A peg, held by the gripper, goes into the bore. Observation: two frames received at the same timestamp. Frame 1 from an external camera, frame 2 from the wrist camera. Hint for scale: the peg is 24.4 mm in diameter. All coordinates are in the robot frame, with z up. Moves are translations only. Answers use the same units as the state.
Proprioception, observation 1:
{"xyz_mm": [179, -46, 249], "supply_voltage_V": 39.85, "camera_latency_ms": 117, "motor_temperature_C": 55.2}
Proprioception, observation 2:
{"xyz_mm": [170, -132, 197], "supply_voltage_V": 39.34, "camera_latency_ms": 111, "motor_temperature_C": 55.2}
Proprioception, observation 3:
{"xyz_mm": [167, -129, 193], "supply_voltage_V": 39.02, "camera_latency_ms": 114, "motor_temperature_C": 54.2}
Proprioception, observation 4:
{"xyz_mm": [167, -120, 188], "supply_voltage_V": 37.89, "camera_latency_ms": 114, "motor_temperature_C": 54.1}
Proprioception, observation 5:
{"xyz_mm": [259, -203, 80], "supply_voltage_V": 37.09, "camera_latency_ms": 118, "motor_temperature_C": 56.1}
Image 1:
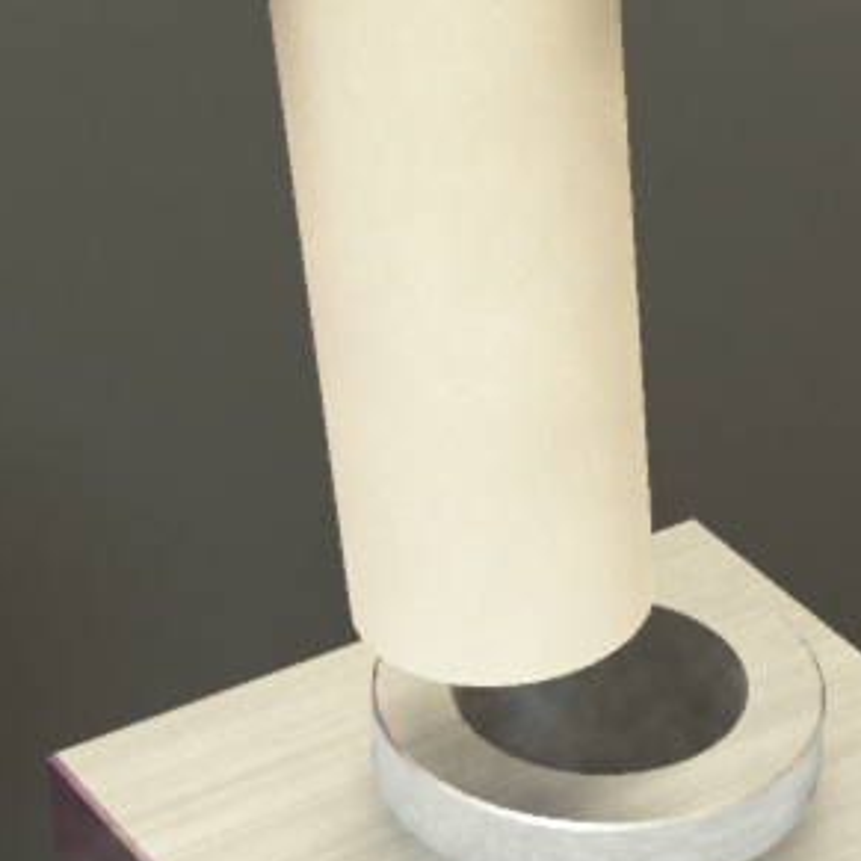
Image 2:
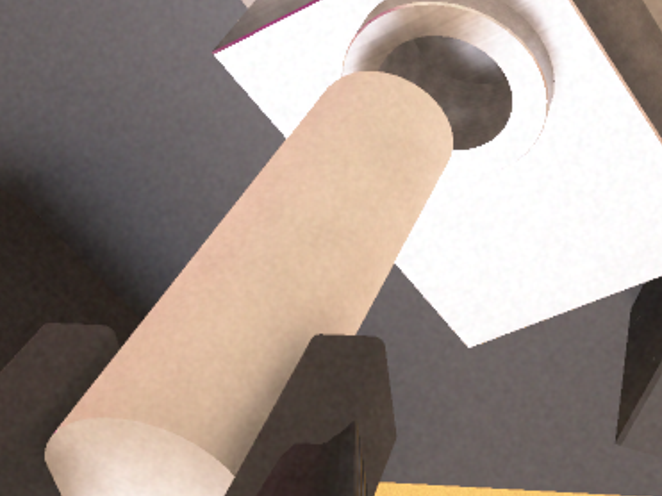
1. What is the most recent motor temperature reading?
56.1 C
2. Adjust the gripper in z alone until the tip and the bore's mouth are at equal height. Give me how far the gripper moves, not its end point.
[0, 0, -10]
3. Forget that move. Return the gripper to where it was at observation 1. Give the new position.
[179, -46, 249]
